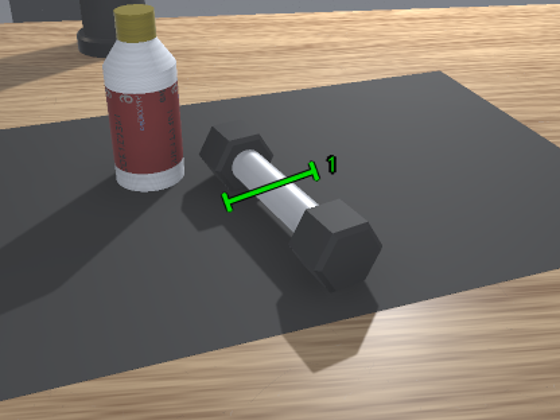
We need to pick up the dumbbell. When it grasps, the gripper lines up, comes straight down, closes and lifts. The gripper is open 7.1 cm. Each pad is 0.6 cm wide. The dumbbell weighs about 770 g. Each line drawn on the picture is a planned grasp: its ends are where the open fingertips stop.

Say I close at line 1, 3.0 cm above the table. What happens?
It slips out of the fingers as they lift.
